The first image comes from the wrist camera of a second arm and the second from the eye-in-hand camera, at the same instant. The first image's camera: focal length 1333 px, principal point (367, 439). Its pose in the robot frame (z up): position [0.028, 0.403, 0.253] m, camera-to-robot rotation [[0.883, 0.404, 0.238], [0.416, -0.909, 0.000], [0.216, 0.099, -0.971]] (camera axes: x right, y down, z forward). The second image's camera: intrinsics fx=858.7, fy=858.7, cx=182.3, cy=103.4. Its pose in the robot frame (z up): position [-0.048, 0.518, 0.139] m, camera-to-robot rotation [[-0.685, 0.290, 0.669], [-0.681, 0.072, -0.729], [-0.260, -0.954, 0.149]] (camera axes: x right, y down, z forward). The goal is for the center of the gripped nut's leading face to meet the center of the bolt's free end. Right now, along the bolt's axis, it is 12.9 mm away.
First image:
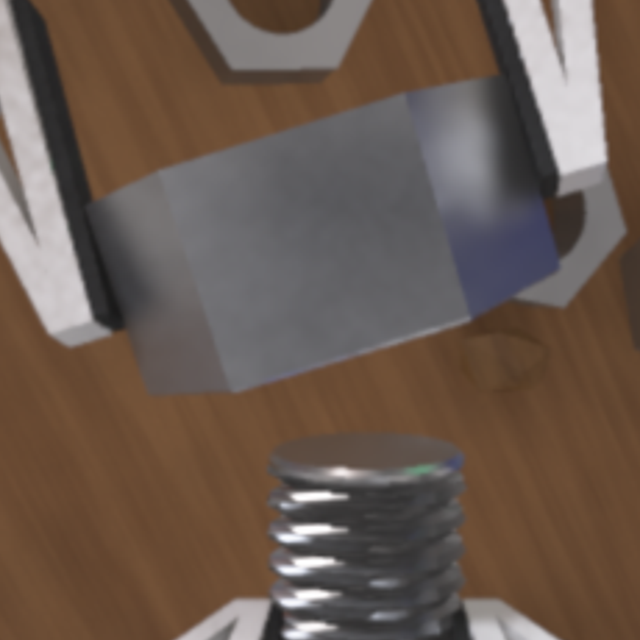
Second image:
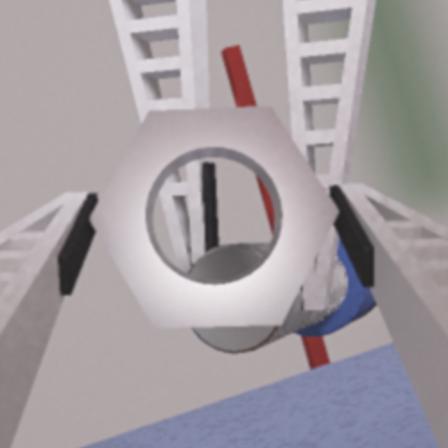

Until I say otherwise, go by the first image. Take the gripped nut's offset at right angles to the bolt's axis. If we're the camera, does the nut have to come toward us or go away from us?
away from us
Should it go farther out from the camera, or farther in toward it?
Farther out from the camera, 14 mm.
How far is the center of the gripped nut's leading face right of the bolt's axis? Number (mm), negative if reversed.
-1
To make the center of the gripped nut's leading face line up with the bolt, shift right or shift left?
Right
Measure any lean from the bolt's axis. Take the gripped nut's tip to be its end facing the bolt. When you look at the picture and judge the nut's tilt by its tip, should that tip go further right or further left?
The tip should go further left.
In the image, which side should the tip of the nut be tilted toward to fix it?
Left
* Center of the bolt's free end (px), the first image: (366, 449)
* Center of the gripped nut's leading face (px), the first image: (353, 334)
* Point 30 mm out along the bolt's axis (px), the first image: (366, 134)
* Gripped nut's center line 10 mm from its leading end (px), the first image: (318, 221)
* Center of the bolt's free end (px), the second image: (231, 298)
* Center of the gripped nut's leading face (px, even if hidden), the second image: (213, 218)
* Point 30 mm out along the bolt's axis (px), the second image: (175, 310)
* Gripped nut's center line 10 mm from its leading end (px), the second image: (213, 216)
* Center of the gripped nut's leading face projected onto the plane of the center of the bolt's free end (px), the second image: (234, 220)
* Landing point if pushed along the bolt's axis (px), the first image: (353, 482)
